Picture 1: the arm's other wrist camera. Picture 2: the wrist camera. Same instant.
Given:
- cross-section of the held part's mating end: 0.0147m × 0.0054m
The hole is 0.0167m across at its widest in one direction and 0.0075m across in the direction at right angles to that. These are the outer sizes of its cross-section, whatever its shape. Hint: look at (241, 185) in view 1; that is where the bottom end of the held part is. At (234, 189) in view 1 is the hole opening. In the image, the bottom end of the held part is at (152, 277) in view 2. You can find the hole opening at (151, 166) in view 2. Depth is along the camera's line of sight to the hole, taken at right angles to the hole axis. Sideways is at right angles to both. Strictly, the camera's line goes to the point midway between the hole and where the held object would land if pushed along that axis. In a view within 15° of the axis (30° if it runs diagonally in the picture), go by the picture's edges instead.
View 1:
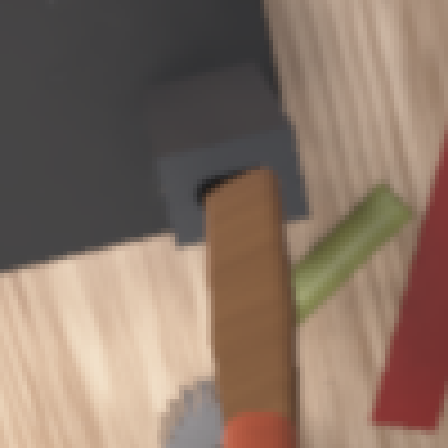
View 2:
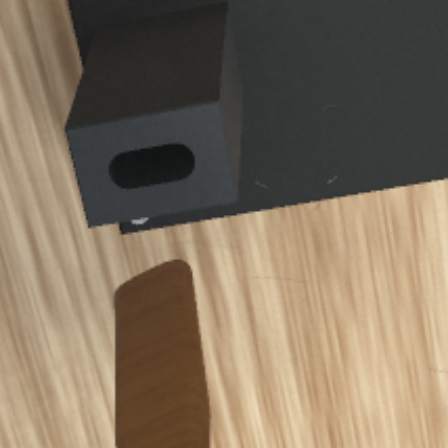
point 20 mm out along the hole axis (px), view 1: (245, 217)
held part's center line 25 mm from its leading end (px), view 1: (245, 236)
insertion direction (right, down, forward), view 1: [-0.08, -0.42, 0.91]
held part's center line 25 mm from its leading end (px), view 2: (156, 331)
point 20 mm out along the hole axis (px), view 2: (144, 206)
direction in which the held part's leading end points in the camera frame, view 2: [0.01, -0.49, 0.87]
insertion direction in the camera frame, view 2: [0.09, -0.55, 0.83]
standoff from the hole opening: 29.4 mm
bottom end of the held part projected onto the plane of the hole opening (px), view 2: (162, 212)
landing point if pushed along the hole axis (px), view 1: (224, 145)
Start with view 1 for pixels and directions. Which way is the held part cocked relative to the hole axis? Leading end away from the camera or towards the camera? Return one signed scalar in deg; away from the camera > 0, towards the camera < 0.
-2
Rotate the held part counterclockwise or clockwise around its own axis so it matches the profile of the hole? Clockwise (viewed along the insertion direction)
clockwise
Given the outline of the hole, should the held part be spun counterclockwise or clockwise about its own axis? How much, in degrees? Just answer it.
15 degrees clockwise
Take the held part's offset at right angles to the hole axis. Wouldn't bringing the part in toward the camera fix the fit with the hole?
No
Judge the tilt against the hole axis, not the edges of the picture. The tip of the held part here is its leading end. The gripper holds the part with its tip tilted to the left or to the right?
The tip is tilted to the right.
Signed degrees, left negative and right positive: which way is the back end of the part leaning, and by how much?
-6°
